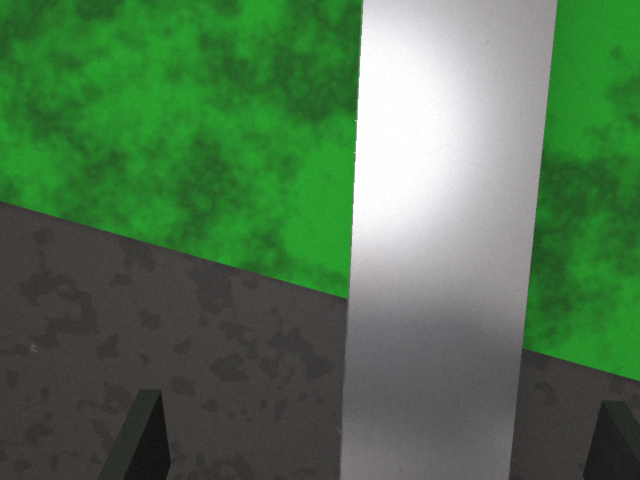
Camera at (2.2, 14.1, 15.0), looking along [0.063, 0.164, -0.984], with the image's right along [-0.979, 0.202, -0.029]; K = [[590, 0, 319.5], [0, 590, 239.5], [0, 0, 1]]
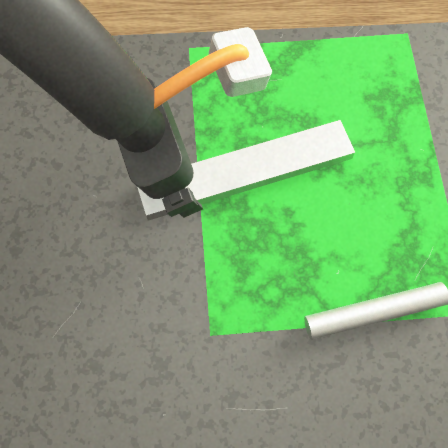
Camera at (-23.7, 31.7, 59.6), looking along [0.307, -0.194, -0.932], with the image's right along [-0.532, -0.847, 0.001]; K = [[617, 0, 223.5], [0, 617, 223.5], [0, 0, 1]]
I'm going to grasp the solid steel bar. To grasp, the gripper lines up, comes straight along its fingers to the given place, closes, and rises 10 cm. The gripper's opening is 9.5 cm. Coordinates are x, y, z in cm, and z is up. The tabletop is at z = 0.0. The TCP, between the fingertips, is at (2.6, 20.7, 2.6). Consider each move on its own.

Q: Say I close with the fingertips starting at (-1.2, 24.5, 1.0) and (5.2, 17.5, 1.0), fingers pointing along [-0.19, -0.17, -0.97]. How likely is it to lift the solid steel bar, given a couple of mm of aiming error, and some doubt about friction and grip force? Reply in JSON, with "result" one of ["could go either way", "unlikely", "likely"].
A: {"result": "unlikely"}

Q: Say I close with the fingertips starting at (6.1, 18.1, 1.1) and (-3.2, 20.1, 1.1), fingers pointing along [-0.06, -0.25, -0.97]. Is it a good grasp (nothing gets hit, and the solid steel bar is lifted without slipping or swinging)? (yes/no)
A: no

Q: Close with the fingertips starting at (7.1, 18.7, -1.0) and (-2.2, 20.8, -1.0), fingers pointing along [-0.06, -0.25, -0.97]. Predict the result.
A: A finger hits the table on the way in.

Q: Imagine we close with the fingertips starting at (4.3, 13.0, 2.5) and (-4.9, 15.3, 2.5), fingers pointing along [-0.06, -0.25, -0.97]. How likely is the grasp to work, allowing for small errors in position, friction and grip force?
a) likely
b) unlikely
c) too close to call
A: b

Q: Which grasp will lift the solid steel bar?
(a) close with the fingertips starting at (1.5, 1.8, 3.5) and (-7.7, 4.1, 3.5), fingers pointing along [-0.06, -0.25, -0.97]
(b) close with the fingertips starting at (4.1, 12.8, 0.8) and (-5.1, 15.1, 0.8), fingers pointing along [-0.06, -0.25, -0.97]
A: (b)

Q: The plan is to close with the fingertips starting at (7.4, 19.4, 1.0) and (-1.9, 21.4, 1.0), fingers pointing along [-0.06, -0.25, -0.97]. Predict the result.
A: It swings in the fingers, since they grip too far from its center of mass.

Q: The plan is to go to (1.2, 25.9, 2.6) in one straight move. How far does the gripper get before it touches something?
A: All the way

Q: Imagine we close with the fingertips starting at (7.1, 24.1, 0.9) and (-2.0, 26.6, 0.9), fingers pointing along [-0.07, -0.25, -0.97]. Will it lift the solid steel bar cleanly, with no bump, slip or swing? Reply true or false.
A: false
